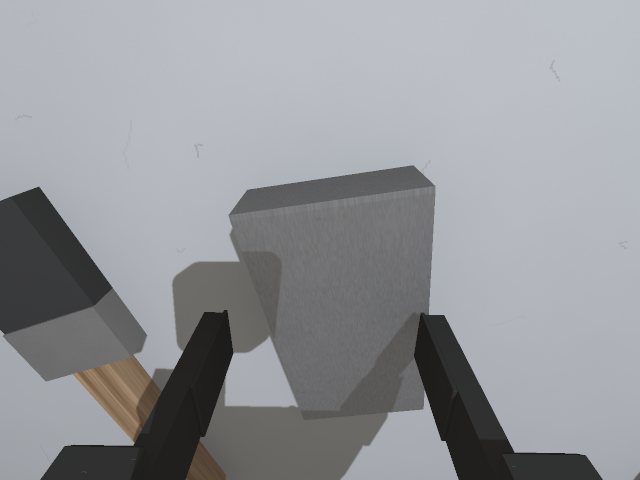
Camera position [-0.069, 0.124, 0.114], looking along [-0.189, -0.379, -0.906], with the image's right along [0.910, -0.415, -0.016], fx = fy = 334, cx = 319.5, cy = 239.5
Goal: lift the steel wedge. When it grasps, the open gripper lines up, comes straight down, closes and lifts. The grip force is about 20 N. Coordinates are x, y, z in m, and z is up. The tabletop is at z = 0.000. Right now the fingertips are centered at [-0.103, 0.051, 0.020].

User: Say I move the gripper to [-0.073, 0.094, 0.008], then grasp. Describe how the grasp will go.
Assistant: A finger hits the steel wedge on the way in.
